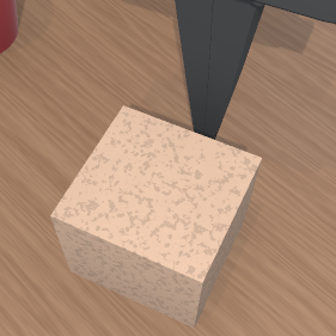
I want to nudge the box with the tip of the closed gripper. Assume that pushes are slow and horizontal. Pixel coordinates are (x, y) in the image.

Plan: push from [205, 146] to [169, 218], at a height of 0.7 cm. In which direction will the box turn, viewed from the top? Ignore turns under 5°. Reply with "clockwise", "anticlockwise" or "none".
none
